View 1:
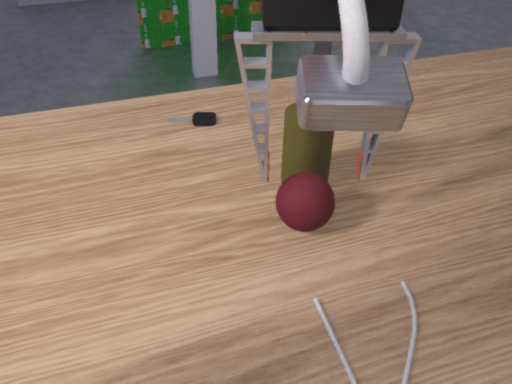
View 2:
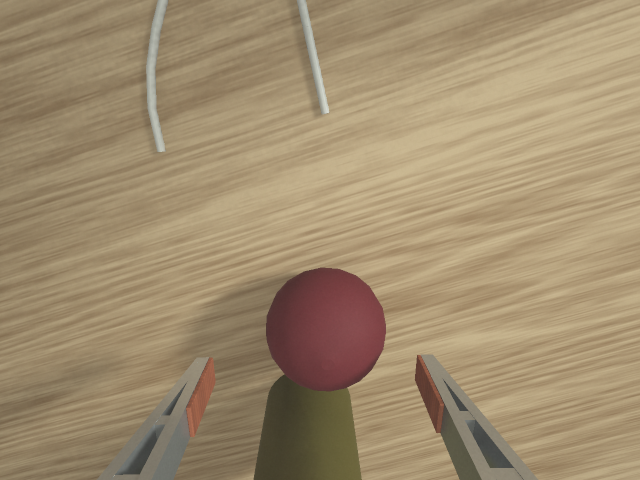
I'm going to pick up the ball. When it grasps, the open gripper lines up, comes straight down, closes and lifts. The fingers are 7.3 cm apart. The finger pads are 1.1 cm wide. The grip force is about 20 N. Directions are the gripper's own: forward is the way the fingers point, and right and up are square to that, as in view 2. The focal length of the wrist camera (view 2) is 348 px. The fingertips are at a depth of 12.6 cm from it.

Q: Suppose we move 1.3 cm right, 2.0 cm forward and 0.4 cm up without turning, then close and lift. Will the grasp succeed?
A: Yes
